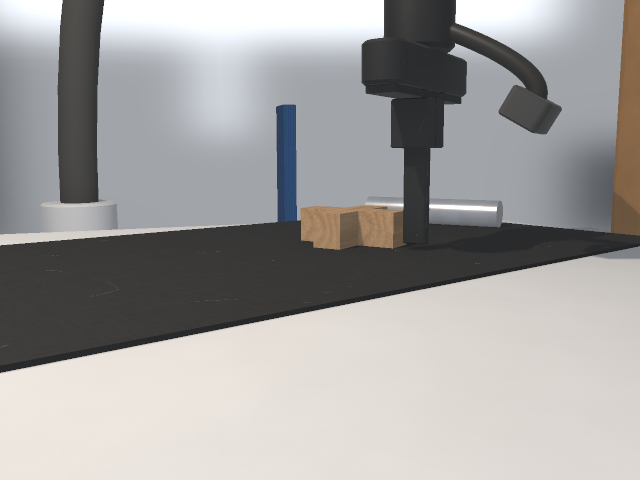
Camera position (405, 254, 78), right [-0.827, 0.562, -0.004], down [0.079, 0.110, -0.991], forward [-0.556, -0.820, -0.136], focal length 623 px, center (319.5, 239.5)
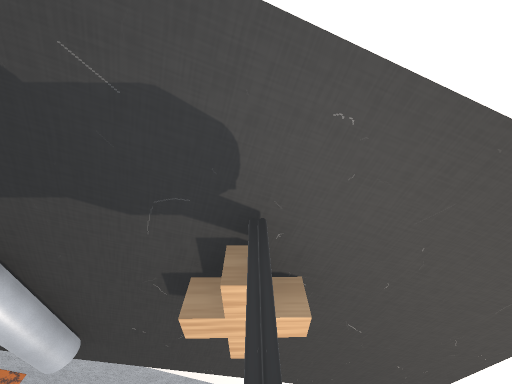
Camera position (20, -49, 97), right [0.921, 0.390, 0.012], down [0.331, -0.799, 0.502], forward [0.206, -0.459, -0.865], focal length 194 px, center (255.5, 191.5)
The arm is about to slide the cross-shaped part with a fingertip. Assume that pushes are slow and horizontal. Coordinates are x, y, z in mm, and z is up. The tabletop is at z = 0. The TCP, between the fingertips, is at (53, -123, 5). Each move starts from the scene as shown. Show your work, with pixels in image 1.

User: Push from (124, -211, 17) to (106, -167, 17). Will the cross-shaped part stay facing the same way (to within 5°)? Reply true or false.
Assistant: Center of mass: (352, 225)
Path: (286, 224) to (332, 228)
Looking along the push, its line passes 40 mm right of the center of mass.
Pushing on the right turns it counterclockwise.
Answer: false

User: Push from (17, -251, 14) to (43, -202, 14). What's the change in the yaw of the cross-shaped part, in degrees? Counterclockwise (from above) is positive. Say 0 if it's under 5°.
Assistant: Center of mass: (352, 225)
Path: (356, 217) to (365, 223)
Looking along the push, its line passes 17 mm left of the center of mass.
Pushing on the left turns it clockwise.
Answer: -10

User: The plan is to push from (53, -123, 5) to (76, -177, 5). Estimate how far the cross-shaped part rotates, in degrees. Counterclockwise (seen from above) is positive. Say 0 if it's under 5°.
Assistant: Center of mass: (352, 225)
Path: (415, 243) to (354, 238)
Looking along the push, its line passes 8 mm left of the center of mass.
Pushing on the left turns it clockwise.
Answer: -9

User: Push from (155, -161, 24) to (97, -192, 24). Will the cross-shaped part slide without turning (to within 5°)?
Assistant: Center of mass: (352, 225)
Path: (285, 224) to (324, 216)
Looking along the push, its line passes 18 mm left of the center of mass.
Pushing on the left turns it clockwise.
Answer: No.

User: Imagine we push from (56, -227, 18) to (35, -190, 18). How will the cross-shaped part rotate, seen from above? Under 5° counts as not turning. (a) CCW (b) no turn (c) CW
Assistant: Center of mass: (352, 225)
Path: (338, 217) to (380, 219)
Looking along the push, its line passes 34 mm left of the center of mass.
Pushing on the left turns it clockwise.
Answer: c

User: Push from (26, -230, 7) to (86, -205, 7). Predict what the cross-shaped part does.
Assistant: Center of mass: (352, 225)
Path: (361, 226) to (326, 233)
Looking along the push, its line passes 23 mm right of the center of mass.
Pushing on the right turns it counterclockwise.
Answer: It slides, and turns counterclockwise by about 20° (seen from above).

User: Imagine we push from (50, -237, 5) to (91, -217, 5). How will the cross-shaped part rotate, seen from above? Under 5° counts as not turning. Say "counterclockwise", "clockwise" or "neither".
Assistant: Center of mass: (352, 225)
Path: (337, 229) to (314, 234)
Looking along the push, its line passes 37 mm right of the center of mass.
Pushing on the right turns it counterclockwise.
Answer: counterclockwise

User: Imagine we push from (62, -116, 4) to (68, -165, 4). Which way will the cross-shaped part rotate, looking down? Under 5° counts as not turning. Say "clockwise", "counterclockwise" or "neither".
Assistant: Center of mass: (352, 225)
Path: (413, 246) to (369, 240)
The line of the push goes through the center of mass.
That leaves almost no lever to turn it.
Answer: neither
